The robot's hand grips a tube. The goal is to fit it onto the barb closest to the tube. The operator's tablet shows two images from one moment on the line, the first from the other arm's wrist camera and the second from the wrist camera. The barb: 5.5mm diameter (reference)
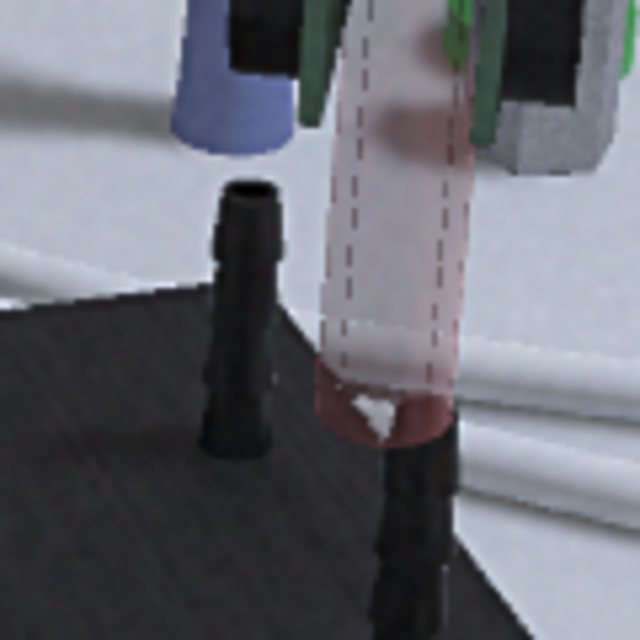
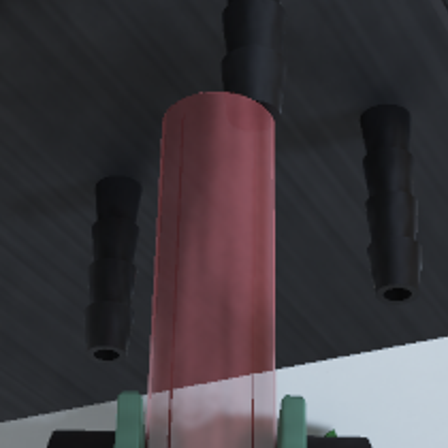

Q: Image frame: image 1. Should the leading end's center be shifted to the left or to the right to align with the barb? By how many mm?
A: Right, 2.9 mm

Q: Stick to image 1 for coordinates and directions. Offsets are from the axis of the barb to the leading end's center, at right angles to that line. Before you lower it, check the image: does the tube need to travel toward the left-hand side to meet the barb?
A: No

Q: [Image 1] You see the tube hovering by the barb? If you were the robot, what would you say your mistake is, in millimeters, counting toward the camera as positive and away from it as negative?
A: +0.6 mm

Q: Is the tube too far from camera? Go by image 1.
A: No

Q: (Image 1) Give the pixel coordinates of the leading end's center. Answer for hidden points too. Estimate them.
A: (382, 415)

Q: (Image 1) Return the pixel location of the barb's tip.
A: (425, 415)

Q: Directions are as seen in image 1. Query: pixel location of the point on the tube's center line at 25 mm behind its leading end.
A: (410, 75)

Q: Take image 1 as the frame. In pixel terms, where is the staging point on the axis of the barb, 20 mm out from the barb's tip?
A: (449, 147)

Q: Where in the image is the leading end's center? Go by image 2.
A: (218, 122)

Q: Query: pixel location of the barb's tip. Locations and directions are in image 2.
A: (253, 116)

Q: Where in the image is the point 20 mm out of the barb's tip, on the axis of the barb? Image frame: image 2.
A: (252, 342)

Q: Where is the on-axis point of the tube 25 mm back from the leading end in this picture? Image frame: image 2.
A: (211, 413)

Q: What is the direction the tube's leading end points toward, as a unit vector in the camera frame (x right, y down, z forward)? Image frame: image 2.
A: [0.02, -0.81, 0.59]

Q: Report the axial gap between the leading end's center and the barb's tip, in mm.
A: 0.2 mm

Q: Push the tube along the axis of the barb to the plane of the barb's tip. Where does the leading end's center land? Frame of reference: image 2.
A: (218, 121)

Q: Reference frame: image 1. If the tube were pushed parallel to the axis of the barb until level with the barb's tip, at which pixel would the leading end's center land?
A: (382, 417)

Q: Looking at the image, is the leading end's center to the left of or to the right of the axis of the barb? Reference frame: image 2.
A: Left

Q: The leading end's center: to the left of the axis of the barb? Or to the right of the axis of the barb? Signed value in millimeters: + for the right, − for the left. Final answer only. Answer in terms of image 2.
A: -2.8
